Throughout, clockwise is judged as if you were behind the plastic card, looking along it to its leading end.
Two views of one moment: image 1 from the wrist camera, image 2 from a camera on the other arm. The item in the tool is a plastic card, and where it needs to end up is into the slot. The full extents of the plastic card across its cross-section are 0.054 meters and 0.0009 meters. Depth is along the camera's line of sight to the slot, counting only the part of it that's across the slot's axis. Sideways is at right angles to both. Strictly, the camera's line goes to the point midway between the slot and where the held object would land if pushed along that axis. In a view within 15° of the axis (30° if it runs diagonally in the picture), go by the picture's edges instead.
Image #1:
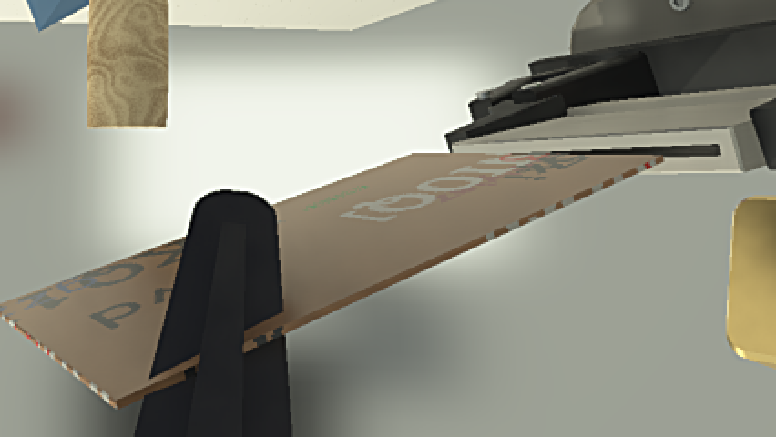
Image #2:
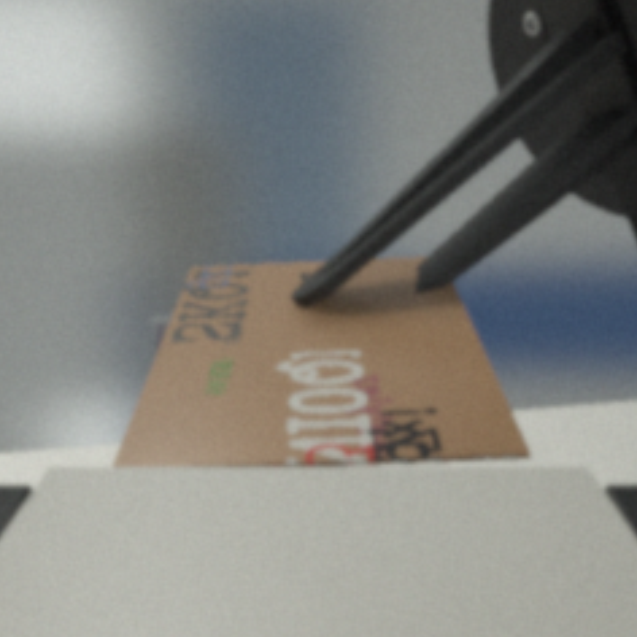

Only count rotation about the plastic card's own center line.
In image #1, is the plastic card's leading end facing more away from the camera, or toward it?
away

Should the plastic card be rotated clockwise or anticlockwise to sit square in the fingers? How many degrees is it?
clockwise, 30.1 deg
